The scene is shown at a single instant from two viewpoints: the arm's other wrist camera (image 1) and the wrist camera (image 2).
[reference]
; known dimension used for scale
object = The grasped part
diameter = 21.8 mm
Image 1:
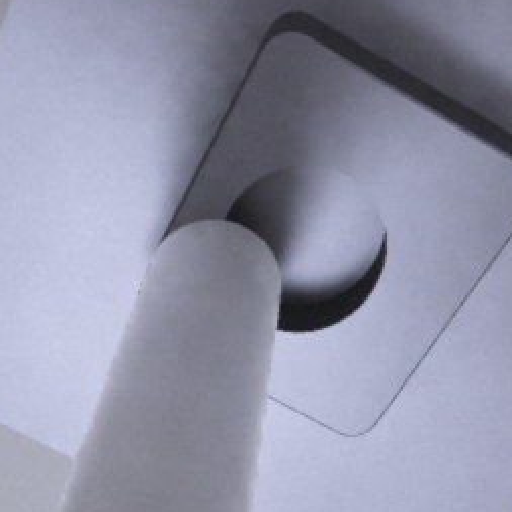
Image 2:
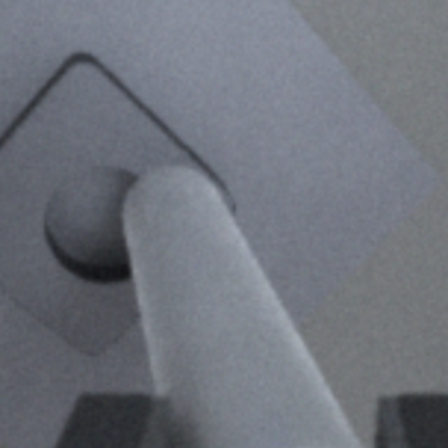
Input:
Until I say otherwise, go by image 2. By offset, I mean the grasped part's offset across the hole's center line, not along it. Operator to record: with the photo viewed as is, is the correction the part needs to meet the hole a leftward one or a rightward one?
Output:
Leftward

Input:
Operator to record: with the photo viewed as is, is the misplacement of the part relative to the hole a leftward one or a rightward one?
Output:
Rightward

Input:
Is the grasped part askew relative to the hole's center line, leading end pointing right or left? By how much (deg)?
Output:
0°
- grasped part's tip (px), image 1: [212, 288]
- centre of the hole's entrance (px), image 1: [300, 252]
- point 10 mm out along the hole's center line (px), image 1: [298, 276]
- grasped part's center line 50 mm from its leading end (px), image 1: [176, 435]
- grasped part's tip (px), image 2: [173, 216]
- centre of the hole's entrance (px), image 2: [105, 226]
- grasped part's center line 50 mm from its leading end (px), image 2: [204, 299]
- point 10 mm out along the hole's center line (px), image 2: [107, 240]
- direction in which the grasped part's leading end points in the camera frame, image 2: [-0.20, -0.47, 0.86]
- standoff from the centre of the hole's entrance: 0.1 mm
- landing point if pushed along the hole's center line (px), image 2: [173, 216]
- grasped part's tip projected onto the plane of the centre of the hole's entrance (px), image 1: [212, 288]
